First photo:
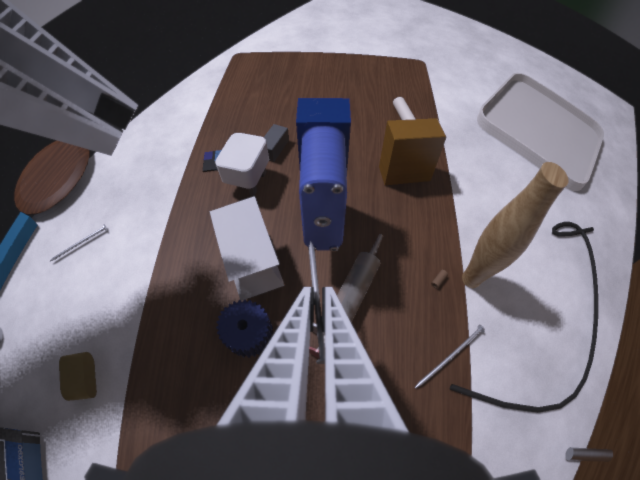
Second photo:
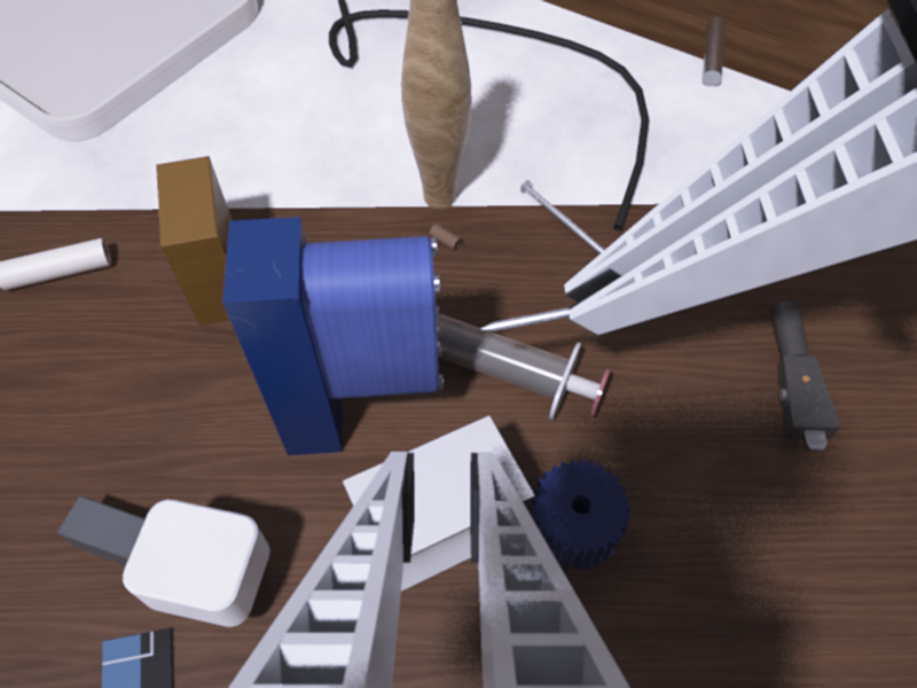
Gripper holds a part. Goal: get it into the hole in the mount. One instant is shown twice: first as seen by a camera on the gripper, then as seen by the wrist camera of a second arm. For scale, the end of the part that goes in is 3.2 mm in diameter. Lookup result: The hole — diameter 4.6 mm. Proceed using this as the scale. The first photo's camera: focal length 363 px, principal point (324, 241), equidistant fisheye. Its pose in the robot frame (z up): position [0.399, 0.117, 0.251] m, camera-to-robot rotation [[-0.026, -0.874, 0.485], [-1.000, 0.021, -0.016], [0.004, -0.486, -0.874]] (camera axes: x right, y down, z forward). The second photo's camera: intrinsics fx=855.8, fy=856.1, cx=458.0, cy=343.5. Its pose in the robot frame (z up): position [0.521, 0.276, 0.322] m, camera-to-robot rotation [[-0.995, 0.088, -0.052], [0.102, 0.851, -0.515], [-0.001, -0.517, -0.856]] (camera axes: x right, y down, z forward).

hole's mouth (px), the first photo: (322, 222)
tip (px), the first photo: (310, 241)
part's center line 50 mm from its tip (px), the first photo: (319, 326)
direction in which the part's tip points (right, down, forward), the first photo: [-0.11, -0.84, 0.54]
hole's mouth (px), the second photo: (439, 319)
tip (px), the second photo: (481, 329)
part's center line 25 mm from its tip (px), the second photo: (552, 315)
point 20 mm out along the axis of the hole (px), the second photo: (496, 315)
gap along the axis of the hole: 13.9 mm
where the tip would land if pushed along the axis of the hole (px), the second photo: (440, 331)
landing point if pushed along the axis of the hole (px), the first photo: (311, 220)
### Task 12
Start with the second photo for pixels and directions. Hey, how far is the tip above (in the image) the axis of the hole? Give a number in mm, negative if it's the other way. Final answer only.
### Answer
-4.4
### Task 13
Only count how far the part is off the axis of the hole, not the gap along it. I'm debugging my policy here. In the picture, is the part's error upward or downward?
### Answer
Downward
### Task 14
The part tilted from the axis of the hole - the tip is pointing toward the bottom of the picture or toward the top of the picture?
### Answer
down
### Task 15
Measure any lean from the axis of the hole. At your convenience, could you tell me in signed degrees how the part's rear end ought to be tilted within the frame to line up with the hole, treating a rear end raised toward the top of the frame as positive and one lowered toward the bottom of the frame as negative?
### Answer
-7°
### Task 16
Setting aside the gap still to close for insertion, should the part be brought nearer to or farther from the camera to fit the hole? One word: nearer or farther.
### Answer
farther
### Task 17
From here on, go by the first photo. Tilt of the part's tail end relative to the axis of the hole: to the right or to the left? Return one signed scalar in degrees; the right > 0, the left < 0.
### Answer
6
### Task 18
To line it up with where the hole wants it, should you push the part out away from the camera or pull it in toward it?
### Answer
Push out
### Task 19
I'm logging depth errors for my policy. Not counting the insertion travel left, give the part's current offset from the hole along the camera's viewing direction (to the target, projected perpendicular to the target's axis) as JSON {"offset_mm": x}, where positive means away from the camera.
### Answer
{"offset_mm": -1.8}
